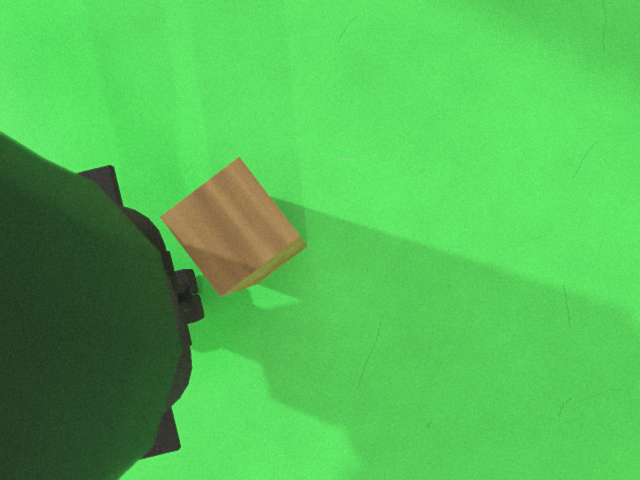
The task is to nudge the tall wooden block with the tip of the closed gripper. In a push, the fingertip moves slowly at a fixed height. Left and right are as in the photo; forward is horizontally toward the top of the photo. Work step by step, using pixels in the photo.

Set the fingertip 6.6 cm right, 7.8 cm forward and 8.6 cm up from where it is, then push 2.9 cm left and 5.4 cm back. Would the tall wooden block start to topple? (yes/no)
Center of mass: (250, 234)
Path: (340, 50) to (241, 233)
The push is 9.1 cm up, and the edge of the base is 1.5 cm past the center of mass.
Tipping takes table friction over about 0.2, and most tables have more.
Answer: yes
